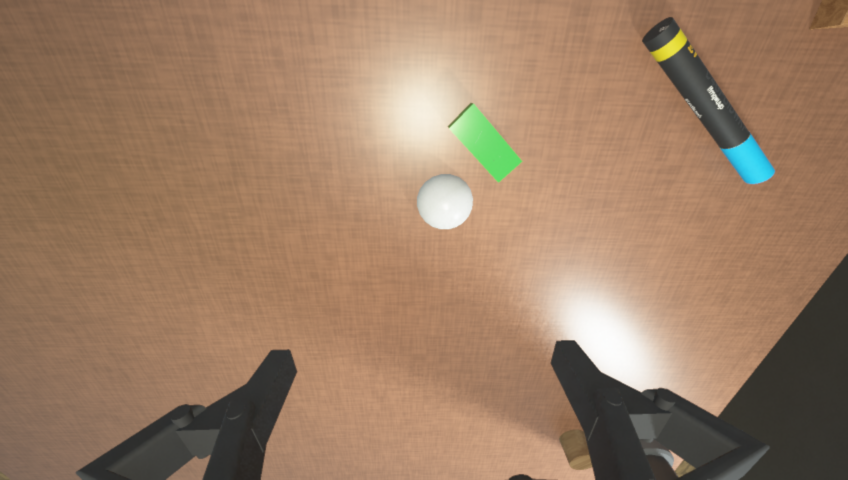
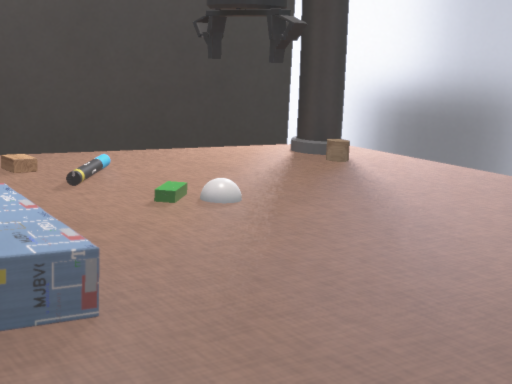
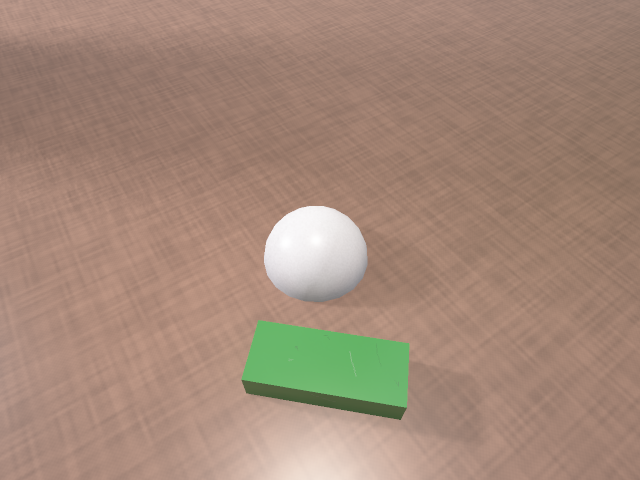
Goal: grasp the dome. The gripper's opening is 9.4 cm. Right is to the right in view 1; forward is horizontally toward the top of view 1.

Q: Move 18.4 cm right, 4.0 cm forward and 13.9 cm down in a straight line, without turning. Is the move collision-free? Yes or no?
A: No
